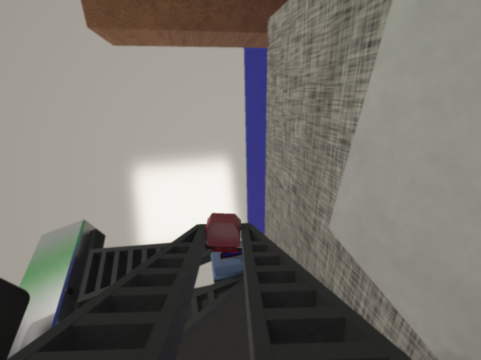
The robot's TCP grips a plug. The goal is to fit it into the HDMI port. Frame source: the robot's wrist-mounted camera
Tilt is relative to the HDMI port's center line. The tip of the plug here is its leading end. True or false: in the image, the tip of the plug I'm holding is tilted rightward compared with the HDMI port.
False
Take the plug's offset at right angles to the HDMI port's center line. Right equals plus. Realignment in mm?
4.1 mm
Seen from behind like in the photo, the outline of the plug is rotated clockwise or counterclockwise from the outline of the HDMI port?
clockwise
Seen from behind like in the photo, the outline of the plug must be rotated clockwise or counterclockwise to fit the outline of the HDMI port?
counterclockwise
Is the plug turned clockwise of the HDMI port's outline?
Yes.
